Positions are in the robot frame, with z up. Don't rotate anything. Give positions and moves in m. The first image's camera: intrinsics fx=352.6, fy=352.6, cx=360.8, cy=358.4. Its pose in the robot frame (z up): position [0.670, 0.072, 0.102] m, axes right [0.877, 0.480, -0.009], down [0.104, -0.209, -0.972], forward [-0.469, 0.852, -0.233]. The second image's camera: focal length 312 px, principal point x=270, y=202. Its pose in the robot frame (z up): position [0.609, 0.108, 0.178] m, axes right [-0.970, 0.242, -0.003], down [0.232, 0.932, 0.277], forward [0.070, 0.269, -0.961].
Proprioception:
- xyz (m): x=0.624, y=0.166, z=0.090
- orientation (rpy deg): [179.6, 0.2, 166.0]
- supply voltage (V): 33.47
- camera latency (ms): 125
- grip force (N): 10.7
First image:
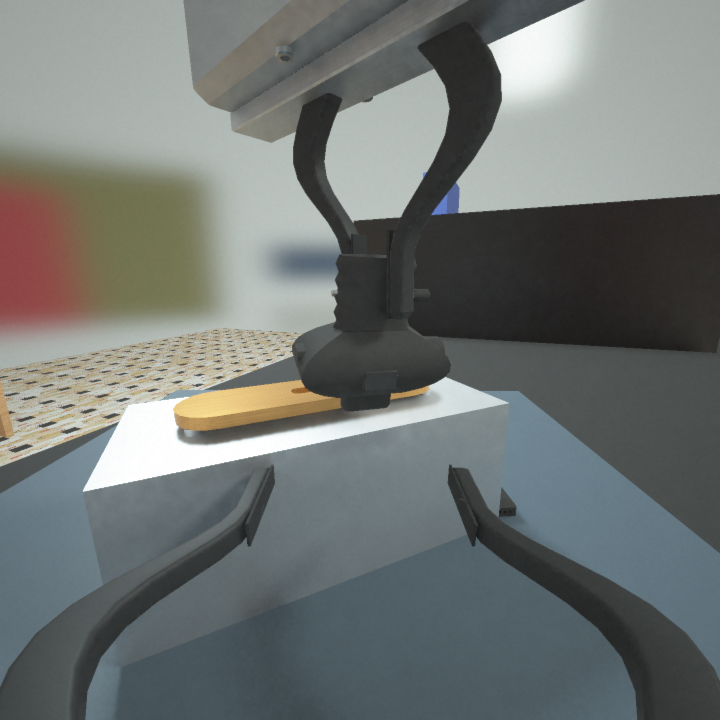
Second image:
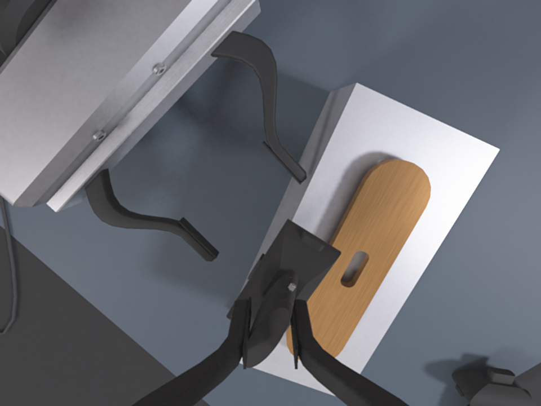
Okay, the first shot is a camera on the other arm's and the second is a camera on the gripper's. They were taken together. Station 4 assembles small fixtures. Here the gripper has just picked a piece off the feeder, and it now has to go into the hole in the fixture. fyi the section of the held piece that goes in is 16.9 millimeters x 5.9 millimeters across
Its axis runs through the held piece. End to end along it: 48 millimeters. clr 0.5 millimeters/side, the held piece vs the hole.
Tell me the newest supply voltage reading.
33.47 V
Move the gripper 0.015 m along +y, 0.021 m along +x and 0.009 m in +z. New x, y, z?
x=0.645, y=0.181, z=0.099
